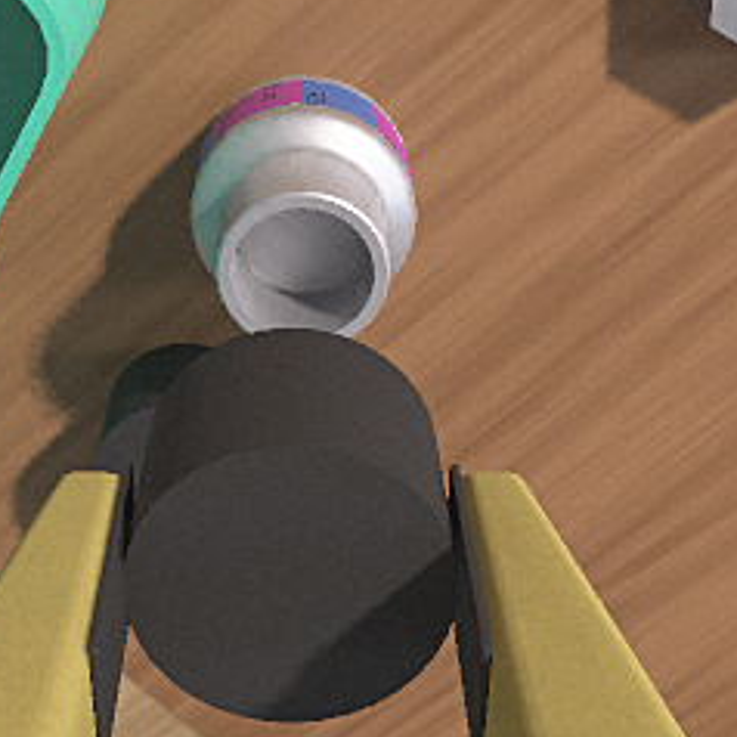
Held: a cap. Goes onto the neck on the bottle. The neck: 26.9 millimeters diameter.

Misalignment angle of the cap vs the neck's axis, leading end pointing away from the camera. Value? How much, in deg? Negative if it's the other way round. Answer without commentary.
+1
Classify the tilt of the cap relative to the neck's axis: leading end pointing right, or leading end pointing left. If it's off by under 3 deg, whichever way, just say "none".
none
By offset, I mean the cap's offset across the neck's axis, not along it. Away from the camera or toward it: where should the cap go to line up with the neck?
Away from it
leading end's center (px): [291, 459]
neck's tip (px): [302, 274]
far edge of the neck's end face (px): [301, 349]
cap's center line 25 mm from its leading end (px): [290, 593]
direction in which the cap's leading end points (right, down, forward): [0.00, -0.51, 0.86]
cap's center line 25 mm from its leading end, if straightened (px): [289, 598]
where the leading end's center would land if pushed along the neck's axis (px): [296, 213]
